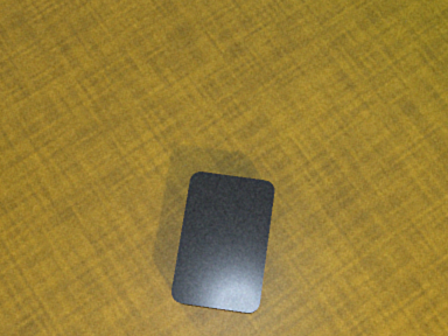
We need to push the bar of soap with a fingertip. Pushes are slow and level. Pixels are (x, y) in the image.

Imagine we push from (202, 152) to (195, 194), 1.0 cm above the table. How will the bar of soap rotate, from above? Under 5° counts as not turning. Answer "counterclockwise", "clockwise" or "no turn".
counterclockwise
